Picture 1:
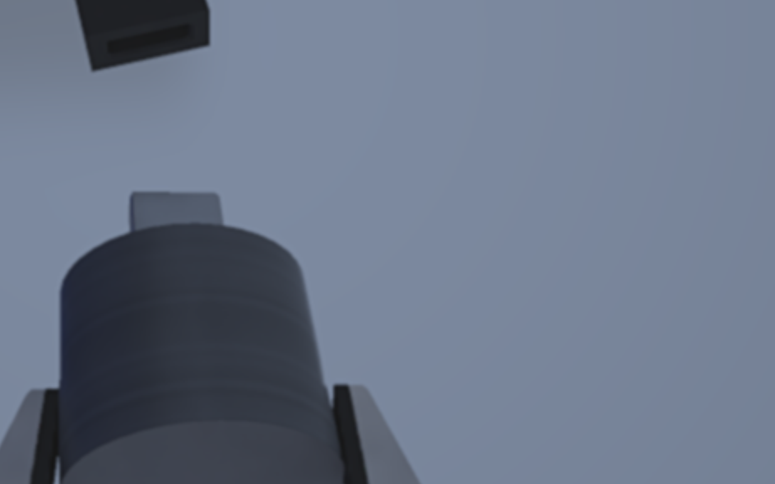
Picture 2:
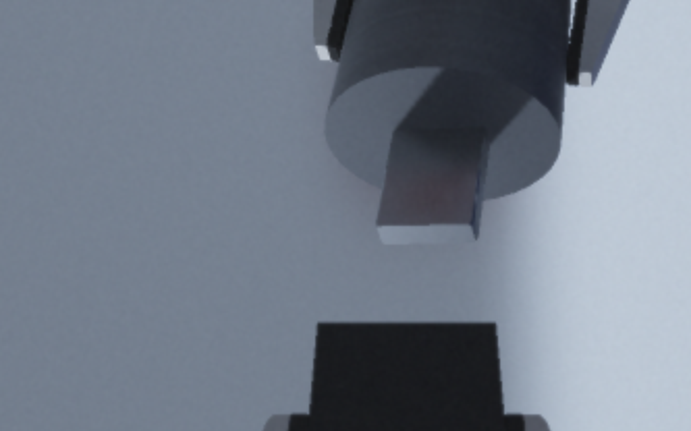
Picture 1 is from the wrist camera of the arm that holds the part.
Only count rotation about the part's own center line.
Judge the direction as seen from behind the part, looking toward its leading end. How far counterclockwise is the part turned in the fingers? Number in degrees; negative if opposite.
-8
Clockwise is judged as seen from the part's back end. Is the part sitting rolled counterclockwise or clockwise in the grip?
clockwise
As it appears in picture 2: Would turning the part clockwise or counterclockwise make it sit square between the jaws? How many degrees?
clockwise, 8°
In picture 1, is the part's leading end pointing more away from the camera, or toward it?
away
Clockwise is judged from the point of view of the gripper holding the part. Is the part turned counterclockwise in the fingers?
no
